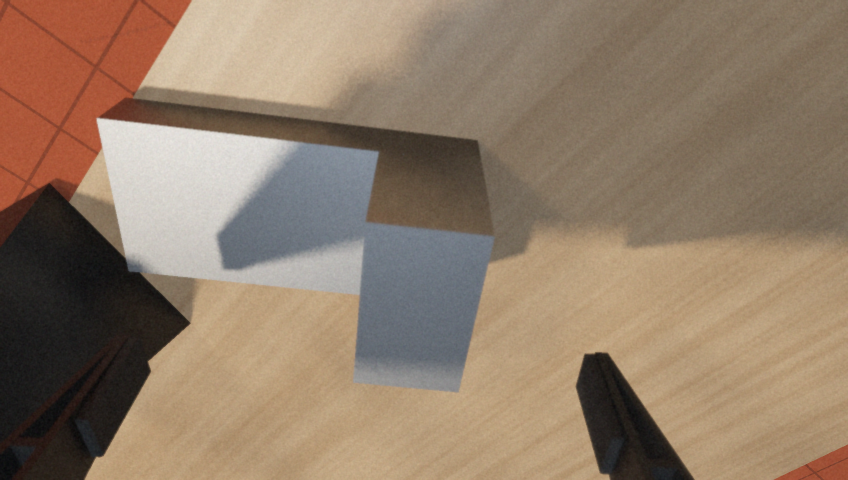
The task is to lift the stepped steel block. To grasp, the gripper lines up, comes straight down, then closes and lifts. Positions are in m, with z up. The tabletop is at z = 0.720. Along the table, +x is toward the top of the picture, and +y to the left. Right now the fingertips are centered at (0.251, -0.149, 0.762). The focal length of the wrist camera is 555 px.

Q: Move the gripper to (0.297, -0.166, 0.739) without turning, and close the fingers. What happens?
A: The fingers miss it, and close on air.

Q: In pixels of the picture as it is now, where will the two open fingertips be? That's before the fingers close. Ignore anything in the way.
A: (224, 98) and (679, 117)

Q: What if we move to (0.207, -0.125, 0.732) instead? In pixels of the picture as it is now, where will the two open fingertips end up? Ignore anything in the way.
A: (151, 389) and (453, 399)

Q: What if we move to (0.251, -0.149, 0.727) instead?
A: (204, 256) and (549, 270)

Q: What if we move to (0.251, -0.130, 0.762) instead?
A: (55, 352) and (488, 368)

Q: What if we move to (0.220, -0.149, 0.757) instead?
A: (191, 432) and (554, 445)

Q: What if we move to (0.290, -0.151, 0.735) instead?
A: (163, 123) and (590, 140)
